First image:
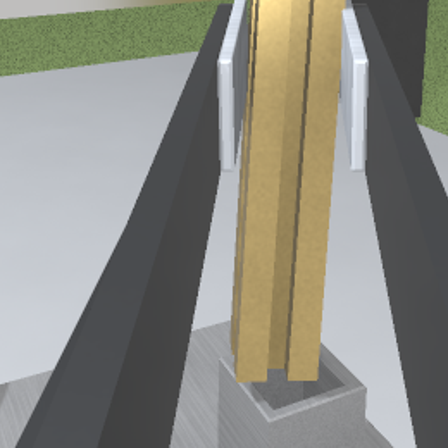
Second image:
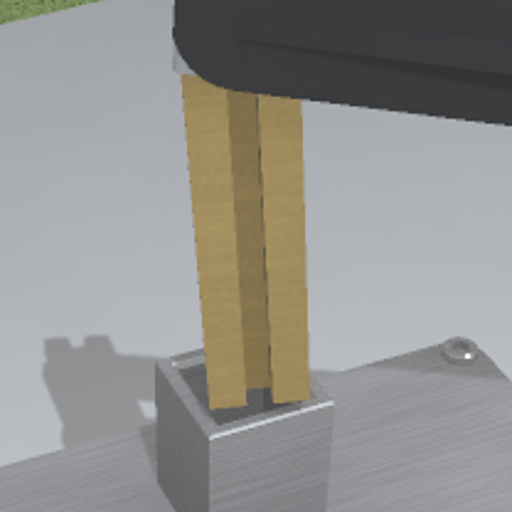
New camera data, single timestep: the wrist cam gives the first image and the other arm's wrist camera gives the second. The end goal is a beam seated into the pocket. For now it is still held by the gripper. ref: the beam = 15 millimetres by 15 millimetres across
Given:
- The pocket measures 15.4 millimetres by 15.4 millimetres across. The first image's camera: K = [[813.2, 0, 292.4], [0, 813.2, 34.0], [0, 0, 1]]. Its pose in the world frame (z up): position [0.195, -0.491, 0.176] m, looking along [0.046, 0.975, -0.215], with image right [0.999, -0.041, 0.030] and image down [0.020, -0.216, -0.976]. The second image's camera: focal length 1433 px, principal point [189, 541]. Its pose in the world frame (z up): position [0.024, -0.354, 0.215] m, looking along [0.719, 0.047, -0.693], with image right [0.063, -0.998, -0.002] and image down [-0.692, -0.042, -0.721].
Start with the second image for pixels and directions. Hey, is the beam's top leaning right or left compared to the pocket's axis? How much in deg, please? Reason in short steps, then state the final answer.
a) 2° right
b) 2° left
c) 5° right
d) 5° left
Bottom at [256, 375]
30 mm back along its center line: [245, 196]
If it were straight, that would be at [262, 201]
The difference has a component of 17.1 px left
At about 7.23 px/mm, that's 17.1 / 7.23 = 2.4 mm
Its top leans asin(2.4 / 30) = 5° that way, so its bottom points right
So: d
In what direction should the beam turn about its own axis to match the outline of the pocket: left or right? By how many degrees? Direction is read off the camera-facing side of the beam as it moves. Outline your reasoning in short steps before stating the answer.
Across its bottom, its midline runs from [207, 380] to [305, 371]
Matched to the pocket, that would run from [211, 390] to [299, 361]
So it's rolled about 21° left
So: right, 21°
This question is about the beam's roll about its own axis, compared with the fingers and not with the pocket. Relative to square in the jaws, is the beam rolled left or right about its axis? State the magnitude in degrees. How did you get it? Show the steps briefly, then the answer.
Across its bottom, its midline runs from [207, 380] to [305, 371]
Square in the fingers, that would run from [207, 375] to [305, 375]
So it's rolled about 9° right
So: right, 9°
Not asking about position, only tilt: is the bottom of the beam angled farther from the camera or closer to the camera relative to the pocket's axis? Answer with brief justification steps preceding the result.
Bottom at [256, 375]
30 mm back along its center line: [245, 196]
If it were straight, that would be at [262, 201]
The difference has a component of 4.6 px farther from the camera
At about 3.78 px/mm, that's 4.6 / 3.78 = 1.2 mm
Its top leans asin(1.2 / 30) = 2° that way, so its bottom points closer to the camera
So: closer
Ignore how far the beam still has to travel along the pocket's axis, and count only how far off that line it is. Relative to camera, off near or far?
Near
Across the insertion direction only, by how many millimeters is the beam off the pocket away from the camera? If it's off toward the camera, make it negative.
-3.9 mm
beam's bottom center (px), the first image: [271, 359]
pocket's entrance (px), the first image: [291, 371]
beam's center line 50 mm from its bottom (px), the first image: [288, 104]
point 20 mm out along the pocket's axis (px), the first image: [294, 277]
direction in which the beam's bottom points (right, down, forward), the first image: [-0.07, 0.99, 0.14]
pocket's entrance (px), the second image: [243, 380]
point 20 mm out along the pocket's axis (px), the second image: [246, 270]
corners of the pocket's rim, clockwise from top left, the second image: [178, 364], [266, 341], [309, 395], [219, 421]
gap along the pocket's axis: 3.9 mm
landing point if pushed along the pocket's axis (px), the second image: [255, 396]
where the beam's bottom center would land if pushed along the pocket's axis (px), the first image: [271, 377]
